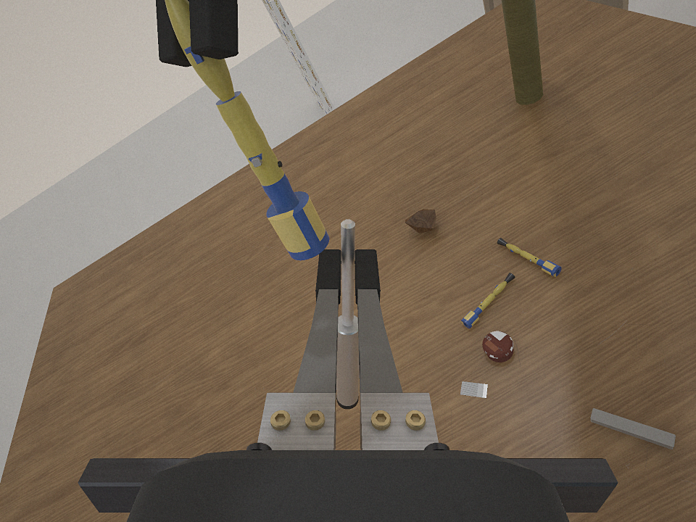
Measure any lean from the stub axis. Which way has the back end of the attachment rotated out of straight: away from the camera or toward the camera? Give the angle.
Away from the camera, 5°
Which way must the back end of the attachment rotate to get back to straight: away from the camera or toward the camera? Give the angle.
Toward the camera, 5°
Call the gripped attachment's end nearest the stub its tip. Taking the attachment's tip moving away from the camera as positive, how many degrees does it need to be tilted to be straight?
5°
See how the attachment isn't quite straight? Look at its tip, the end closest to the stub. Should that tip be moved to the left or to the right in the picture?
Left
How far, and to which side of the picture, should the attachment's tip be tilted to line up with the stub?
20° to the left
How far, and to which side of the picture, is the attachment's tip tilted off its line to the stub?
20° to the right
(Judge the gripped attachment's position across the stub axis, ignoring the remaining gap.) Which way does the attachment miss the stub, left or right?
left
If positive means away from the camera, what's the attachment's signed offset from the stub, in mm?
-18.2 mm
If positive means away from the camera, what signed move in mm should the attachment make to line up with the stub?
+18.2 mm
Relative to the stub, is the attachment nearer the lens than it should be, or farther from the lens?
Nearer
